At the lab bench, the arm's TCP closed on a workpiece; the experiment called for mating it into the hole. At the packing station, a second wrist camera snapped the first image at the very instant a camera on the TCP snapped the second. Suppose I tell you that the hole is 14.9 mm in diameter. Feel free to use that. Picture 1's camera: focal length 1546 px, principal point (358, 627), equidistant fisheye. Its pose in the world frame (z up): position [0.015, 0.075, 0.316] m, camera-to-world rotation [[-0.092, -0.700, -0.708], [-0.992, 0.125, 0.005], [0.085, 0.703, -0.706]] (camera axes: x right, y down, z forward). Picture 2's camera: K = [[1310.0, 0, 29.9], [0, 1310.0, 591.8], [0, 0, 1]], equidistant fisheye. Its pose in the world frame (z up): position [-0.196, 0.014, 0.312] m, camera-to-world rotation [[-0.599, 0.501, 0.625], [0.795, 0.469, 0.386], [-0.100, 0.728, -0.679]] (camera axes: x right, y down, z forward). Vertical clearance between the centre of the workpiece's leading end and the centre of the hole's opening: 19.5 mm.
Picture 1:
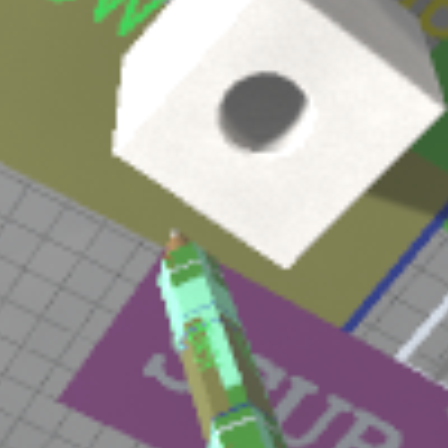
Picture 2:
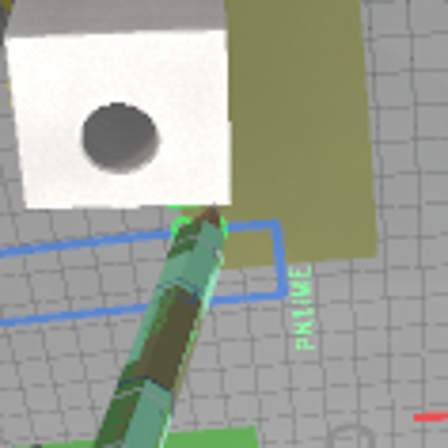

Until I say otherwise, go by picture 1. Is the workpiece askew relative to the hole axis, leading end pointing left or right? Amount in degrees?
left, 8 degrees

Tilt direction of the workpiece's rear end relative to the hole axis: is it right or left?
right

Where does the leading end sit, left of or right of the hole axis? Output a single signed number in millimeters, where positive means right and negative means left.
-15.2

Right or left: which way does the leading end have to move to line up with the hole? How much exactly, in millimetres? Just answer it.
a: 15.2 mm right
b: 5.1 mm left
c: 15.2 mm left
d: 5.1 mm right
a

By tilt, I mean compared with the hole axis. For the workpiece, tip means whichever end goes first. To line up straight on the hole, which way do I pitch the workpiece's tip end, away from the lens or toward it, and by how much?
Toward the lens, 6°

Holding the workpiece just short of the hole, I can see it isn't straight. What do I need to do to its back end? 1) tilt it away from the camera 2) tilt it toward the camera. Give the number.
1

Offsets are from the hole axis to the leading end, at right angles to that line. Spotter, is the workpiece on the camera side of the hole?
No

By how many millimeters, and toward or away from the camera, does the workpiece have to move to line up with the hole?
10.9 mm toward the camera.

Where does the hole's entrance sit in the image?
(266, 115)

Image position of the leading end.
(175, 233)

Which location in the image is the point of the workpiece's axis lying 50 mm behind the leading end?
(225, 384)

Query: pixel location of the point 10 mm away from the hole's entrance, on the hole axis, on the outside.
(268, 142)

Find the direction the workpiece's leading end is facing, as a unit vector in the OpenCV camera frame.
[-0.23, -0.61, 0.75]

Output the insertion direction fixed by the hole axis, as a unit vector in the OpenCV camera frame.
[-0.09, -0.70, 0.71]

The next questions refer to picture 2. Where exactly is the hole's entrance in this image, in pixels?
(118, 138)

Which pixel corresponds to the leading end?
(214, 205)

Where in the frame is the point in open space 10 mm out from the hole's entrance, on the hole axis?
(116, 162)

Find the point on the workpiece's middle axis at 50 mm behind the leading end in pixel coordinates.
(161, 353)

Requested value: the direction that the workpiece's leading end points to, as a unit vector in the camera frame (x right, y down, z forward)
[0.27, -0.68, 0.68]

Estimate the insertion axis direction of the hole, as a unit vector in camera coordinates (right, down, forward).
[0.10, -0.73, 0.68]

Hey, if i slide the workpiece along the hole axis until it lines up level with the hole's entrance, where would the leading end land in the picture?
(213, 156)

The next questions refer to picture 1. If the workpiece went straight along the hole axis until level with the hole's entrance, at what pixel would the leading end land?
(176, 176)

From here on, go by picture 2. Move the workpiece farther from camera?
No

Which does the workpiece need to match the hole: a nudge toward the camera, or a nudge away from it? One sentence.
It needs a nudge toward the camera.

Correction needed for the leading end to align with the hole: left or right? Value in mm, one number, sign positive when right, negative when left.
-18.5

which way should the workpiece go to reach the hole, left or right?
left
